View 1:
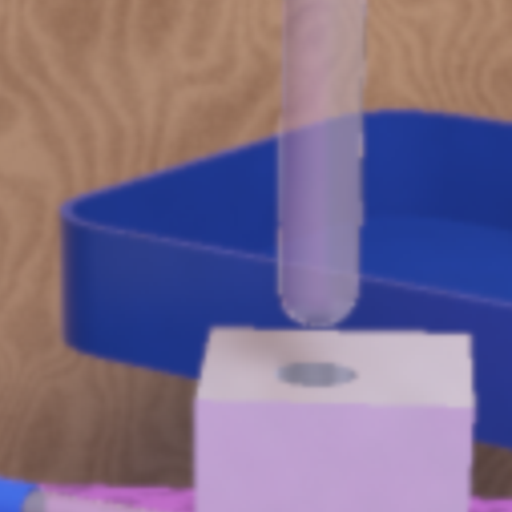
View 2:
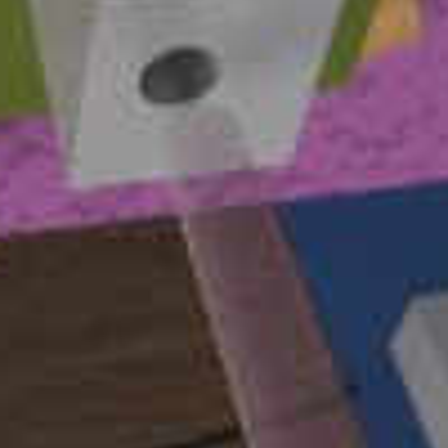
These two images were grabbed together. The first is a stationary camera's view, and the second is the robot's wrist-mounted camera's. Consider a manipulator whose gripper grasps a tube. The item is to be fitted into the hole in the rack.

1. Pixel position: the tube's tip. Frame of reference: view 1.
(317,324)

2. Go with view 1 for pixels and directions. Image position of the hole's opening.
(315,374)

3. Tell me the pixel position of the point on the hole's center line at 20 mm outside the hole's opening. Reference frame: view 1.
(319,190)

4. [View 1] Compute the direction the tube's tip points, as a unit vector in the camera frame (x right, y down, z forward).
[0.00, 0.92, 0.40]

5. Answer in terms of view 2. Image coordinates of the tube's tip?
(192,115)

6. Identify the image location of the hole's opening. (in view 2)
(179,77)

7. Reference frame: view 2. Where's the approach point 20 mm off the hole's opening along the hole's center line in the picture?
(229,226)

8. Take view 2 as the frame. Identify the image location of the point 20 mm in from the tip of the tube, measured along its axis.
(247,275)

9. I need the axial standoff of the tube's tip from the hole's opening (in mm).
5.5

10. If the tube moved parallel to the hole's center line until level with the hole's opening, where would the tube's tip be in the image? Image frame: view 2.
(180,77)

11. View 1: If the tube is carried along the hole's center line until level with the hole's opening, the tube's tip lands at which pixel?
(315,374)
